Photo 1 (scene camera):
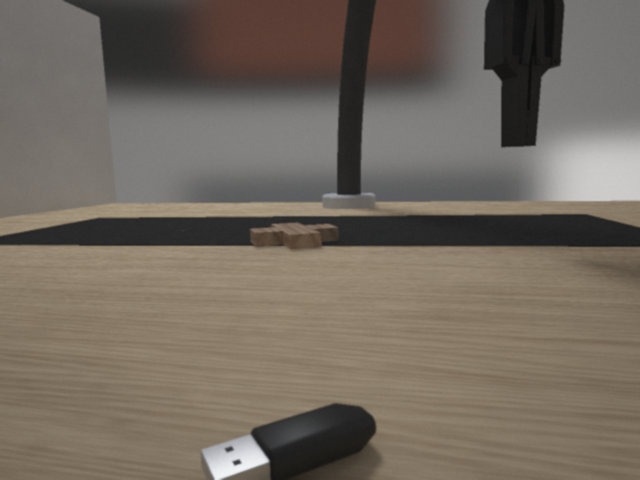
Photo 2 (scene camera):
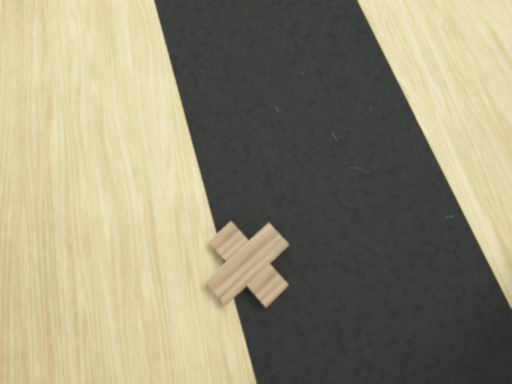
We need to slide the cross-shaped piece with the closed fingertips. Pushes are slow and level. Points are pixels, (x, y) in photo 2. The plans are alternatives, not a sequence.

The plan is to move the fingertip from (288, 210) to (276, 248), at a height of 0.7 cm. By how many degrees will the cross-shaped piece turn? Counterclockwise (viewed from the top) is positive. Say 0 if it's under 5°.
-9

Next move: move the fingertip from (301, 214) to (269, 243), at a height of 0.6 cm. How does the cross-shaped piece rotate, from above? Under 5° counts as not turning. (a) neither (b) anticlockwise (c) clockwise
a

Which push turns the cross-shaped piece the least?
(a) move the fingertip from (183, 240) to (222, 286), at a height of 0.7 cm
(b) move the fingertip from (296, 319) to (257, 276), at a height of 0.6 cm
(b)

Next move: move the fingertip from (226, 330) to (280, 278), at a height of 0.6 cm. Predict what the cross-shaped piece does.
It slides, and turns counterclockwise by about 35° (seen from above).

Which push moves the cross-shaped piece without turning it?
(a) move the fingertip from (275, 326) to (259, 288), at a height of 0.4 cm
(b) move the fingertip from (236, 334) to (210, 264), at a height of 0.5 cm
(a)

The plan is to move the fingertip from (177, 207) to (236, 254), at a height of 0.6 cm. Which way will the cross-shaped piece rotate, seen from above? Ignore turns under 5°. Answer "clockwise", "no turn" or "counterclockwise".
no turn

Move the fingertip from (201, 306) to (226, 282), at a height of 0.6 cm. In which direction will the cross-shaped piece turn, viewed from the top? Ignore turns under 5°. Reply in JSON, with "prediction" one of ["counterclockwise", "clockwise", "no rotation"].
{"prediction": "no rotation"}

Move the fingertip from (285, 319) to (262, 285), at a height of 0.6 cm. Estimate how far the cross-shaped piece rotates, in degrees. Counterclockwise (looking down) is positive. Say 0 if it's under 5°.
0

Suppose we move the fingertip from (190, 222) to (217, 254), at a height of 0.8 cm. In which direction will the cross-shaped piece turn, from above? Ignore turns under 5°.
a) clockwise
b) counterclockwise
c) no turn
b

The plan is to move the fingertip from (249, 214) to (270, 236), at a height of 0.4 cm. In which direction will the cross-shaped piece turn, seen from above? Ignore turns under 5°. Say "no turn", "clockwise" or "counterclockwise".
clockwise
